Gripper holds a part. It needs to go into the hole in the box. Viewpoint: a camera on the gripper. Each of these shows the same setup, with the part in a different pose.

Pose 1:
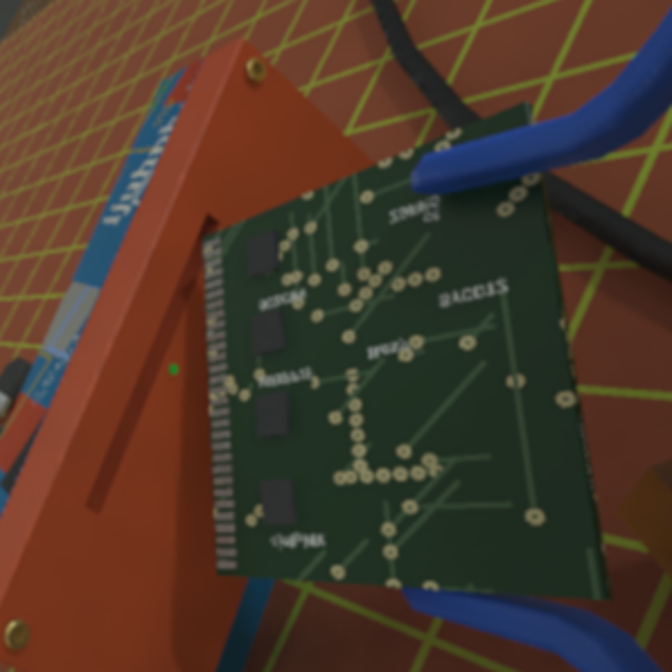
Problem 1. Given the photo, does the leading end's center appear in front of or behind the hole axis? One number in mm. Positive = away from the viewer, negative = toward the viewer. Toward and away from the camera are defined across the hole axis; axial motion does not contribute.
3.4
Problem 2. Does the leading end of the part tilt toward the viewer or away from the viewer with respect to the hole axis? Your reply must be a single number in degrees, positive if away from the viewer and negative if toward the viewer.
-7
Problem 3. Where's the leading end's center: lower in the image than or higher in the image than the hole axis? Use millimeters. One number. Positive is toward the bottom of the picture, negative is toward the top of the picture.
7.9
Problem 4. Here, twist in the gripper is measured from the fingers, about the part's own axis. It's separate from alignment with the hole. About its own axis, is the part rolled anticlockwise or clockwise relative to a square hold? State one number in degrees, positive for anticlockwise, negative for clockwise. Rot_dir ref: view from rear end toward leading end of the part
-9
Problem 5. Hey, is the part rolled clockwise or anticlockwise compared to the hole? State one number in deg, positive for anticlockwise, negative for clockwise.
20
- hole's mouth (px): [155, 357]

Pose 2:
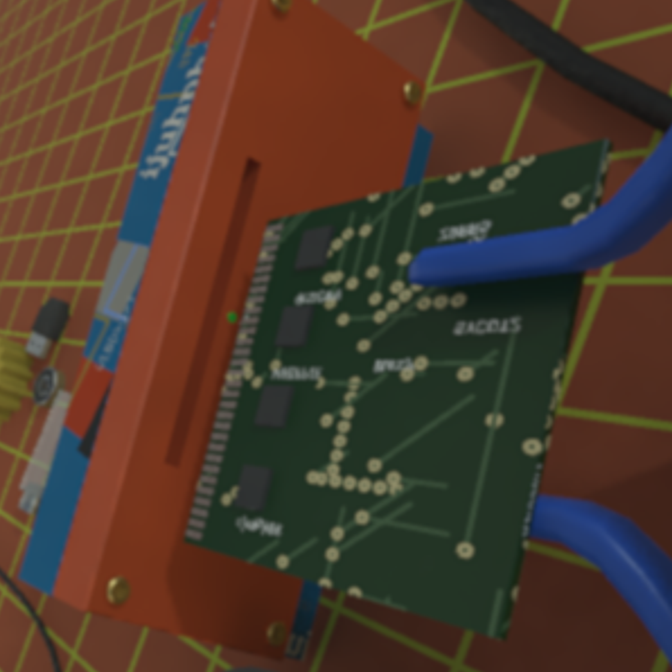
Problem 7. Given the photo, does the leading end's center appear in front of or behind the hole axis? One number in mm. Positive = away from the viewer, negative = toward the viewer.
-5.5
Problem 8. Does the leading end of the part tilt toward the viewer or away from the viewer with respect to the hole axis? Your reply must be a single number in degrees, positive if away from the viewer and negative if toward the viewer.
0
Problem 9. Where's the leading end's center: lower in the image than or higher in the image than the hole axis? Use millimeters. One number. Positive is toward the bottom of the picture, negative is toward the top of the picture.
13.4
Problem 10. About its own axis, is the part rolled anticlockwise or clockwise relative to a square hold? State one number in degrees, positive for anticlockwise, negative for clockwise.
-17
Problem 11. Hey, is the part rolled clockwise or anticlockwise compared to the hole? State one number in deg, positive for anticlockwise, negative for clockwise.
0
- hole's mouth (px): [214, 309]

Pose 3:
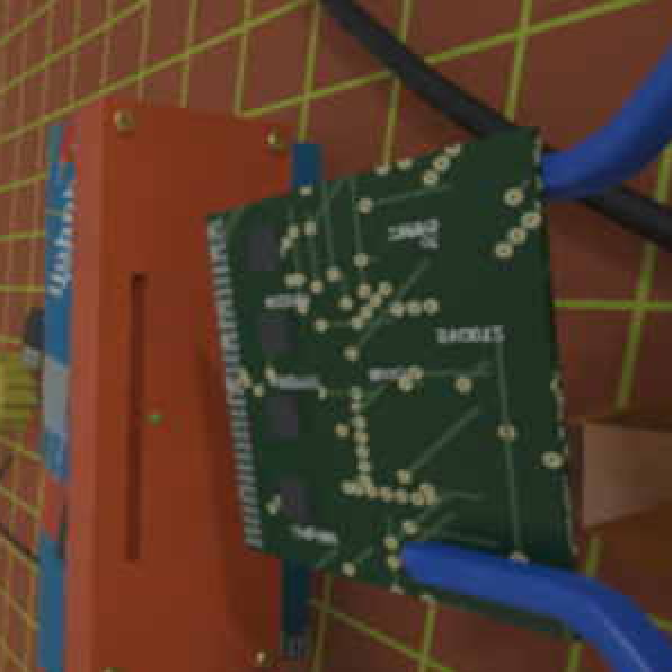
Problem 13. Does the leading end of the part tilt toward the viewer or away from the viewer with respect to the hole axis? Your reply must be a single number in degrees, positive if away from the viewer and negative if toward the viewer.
-4
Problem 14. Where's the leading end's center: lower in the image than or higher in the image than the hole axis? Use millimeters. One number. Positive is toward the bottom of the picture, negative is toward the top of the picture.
-7.8
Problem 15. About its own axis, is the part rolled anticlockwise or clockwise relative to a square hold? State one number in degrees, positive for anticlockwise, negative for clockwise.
11
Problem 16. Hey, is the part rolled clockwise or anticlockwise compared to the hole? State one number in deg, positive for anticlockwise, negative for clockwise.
11
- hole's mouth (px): [135, 417]

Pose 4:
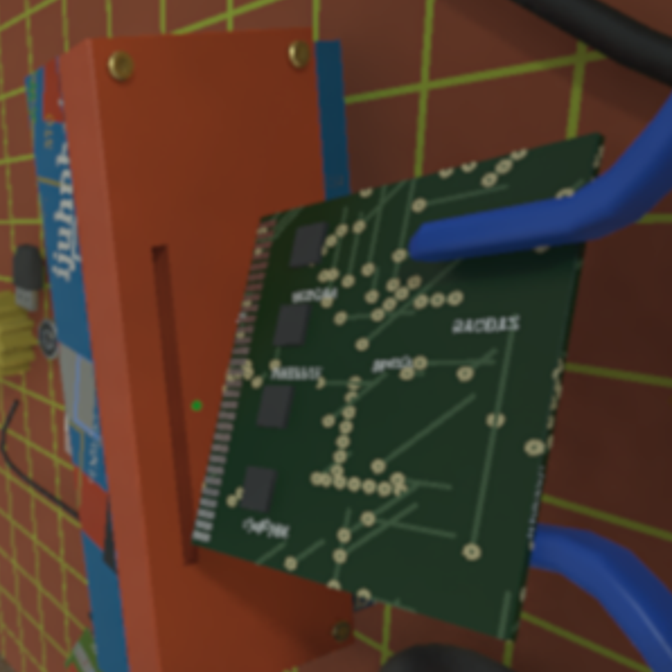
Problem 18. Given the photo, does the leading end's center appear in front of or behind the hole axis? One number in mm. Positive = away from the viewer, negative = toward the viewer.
2.5
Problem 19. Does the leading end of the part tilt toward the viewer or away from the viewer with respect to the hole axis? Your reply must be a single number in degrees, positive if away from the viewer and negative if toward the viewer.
-2
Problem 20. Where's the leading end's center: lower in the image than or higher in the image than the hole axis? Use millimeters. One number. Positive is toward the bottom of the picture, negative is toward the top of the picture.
-7.3
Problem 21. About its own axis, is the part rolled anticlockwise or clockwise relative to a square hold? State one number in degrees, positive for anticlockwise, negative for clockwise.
-14
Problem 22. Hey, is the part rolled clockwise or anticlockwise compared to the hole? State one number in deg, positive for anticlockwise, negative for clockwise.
-26
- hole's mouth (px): [176, 410]

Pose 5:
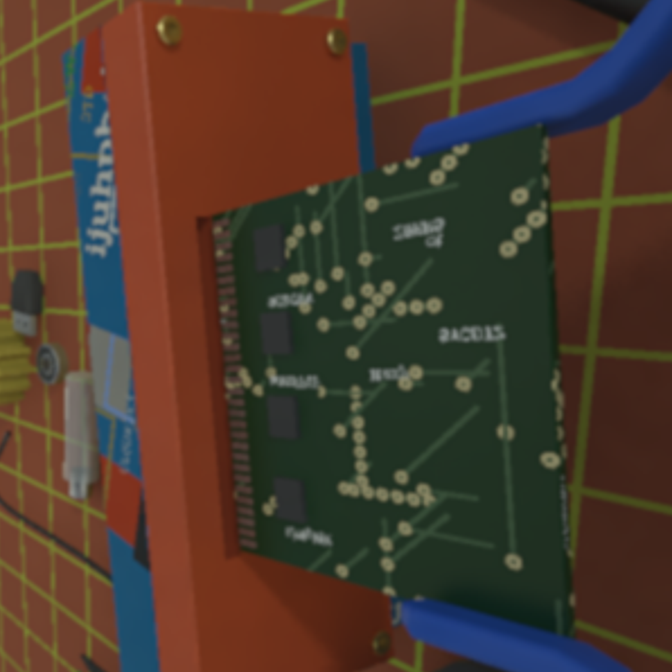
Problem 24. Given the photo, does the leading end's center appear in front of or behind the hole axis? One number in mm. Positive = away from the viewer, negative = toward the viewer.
0.5
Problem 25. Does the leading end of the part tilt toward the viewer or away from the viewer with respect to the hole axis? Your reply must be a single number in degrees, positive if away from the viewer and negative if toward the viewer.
0
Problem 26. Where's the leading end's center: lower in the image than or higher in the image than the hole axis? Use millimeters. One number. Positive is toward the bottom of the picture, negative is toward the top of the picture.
-1.0
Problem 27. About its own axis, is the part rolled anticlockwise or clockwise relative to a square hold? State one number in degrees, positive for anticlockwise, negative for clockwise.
8
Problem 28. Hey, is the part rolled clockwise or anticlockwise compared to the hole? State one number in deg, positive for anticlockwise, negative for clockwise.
0
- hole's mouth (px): [218, 389]

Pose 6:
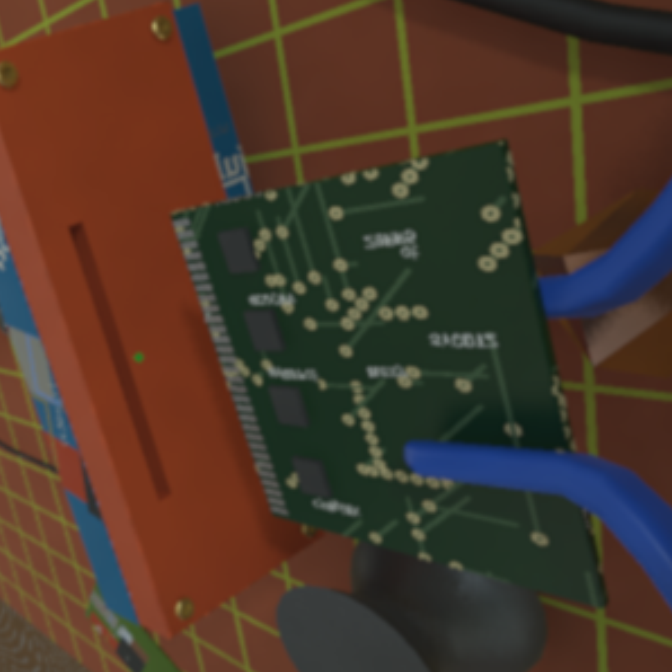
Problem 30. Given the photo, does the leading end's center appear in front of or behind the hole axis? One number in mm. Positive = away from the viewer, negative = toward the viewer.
2.6
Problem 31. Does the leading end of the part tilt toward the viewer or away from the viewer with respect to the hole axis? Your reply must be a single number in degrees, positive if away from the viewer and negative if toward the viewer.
-1
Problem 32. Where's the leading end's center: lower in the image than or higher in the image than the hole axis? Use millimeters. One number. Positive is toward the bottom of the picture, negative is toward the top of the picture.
1.1
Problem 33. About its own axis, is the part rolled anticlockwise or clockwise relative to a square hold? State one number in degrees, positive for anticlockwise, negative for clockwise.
28
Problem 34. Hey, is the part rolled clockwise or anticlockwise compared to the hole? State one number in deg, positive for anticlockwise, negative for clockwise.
5
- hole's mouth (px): [121, 365]

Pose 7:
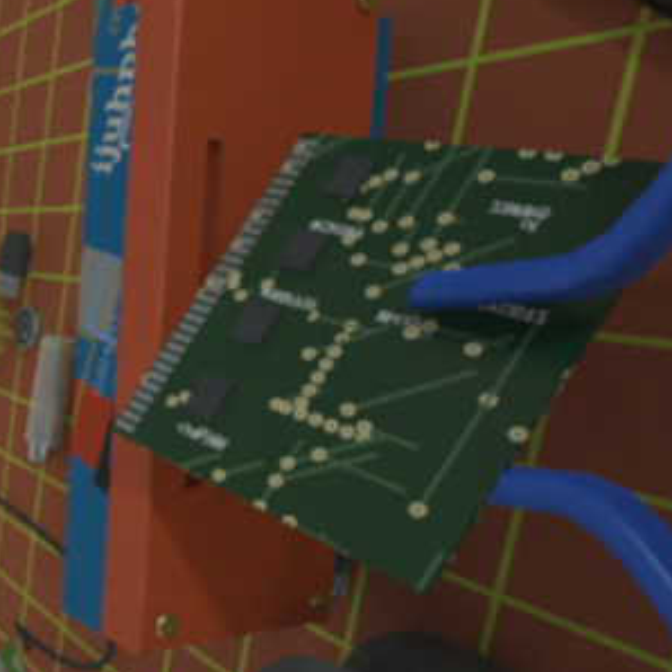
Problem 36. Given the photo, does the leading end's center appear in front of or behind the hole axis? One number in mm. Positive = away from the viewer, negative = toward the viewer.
-4.2
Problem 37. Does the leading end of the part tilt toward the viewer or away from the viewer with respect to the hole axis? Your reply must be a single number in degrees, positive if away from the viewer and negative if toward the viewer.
-11
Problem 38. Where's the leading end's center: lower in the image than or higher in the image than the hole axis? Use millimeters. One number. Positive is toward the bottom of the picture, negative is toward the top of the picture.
-6.0
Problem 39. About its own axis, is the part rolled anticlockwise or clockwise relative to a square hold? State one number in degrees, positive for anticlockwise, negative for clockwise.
-26
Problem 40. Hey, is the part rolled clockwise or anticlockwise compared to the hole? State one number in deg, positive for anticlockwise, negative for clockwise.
-29
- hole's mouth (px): [203, 317]
